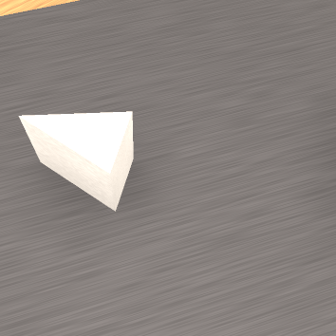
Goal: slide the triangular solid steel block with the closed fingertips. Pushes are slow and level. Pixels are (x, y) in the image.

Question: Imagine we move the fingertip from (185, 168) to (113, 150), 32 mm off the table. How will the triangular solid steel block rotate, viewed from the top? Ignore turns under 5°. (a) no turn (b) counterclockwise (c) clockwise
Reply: a
